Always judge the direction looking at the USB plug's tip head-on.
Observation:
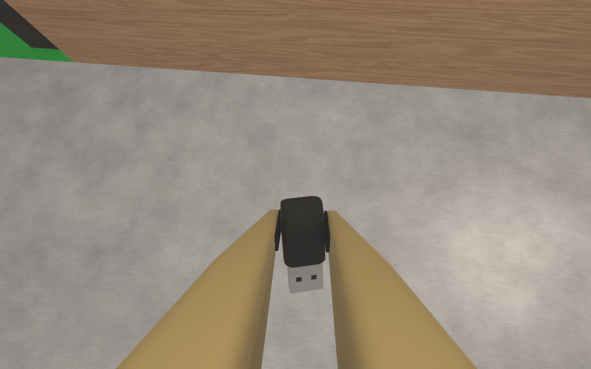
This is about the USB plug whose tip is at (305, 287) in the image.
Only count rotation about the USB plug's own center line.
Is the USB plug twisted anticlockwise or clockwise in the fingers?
clockwise

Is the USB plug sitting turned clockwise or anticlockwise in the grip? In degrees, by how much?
11 degrees clockwise
